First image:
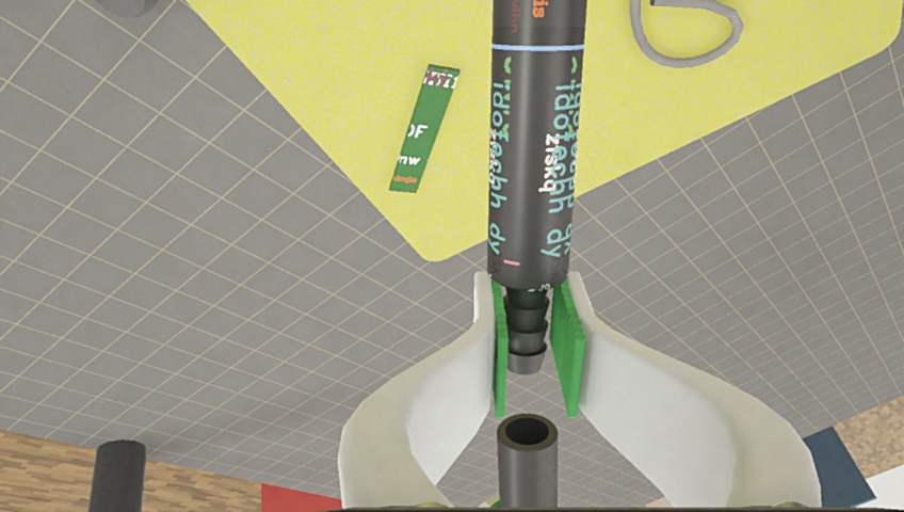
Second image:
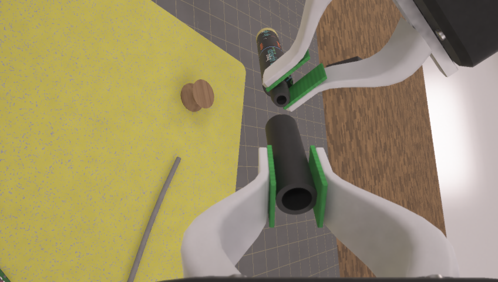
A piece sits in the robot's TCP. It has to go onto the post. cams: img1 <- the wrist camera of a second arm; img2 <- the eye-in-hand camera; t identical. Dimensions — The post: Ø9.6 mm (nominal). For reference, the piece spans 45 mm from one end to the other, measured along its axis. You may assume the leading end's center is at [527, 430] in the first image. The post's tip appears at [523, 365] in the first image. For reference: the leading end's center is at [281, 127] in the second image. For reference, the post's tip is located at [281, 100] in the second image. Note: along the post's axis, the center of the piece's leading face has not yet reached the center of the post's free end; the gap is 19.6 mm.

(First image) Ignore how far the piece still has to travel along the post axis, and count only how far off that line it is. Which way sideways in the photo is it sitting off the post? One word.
right
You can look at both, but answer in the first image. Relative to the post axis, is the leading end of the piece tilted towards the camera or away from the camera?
Towards
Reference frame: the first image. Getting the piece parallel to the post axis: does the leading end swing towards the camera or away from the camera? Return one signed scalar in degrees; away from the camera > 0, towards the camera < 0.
2
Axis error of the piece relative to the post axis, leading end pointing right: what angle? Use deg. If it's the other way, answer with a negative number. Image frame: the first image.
-3
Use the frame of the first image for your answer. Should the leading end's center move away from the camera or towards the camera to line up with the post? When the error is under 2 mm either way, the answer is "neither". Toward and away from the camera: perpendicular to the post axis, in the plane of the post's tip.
Towards
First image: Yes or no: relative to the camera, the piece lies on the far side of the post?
Yes
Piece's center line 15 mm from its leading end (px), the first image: [528, 483]
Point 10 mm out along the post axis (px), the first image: [521, 406]
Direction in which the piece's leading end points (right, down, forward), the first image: [-0.06, -0.92, -0.38]
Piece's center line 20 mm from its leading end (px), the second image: [287, 154]
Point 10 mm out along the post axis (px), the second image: [283, 108]
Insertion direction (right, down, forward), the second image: [-0.02, -0.50, 0.87]
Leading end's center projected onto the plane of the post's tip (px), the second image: [277, 108]
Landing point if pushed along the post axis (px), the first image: [530, 355]
